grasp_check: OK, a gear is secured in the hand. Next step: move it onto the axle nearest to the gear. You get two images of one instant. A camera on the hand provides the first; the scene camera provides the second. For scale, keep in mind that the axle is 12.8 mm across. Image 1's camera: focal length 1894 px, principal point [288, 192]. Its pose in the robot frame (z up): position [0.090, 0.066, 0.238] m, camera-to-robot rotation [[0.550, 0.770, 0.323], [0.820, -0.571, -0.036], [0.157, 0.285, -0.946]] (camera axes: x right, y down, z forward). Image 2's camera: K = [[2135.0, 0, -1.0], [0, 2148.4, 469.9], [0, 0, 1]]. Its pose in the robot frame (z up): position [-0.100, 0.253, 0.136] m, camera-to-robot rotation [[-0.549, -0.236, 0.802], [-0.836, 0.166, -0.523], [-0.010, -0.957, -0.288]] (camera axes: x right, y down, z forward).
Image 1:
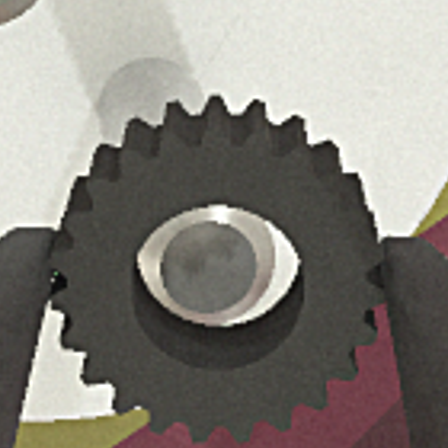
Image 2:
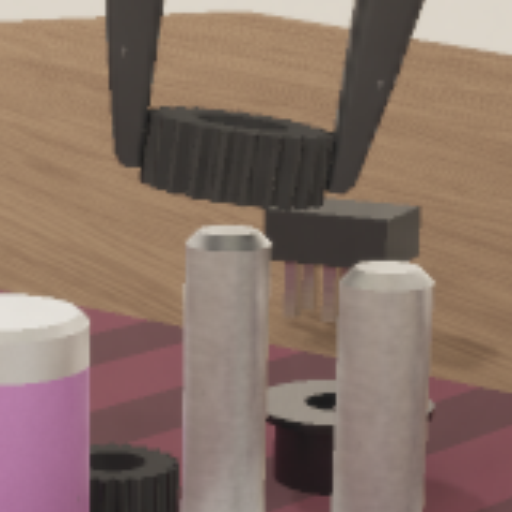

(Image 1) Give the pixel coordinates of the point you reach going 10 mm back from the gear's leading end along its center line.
[217, 288]

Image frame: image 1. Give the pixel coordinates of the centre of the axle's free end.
[208, 267]

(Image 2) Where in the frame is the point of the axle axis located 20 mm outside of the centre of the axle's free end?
[231, 95]

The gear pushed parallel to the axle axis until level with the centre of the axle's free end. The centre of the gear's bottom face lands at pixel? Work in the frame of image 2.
[229, 235]

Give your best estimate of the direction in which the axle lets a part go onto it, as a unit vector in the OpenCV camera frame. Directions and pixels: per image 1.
[-0.16, -0.28, 0.95]

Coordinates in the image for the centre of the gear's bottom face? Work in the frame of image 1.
[218, 248]

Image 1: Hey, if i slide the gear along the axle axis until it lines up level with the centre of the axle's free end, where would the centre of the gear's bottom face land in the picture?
[209, 226]

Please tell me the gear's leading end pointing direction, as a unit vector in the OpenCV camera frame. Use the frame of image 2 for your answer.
[-0.12, 0.95, 0.28]

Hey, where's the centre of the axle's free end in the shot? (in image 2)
[228, 230]

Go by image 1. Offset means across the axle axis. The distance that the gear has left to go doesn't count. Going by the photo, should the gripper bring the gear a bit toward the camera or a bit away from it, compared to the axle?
A bit away from the camera, 3.7 mm.

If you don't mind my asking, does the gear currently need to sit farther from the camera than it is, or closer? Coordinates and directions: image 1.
farther

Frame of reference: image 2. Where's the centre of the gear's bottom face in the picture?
[230, 191]

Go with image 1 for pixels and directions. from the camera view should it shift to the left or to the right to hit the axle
to the left

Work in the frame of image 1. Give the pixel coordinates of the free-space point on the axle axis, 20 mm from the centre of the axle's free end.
[238, 348]

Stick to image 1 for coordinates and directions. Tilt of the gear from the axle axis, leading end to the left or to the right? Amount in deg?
right, 7°

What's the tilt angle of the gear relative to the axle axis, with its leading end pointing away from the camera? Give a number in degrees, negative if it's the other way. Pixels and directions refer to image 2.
-1
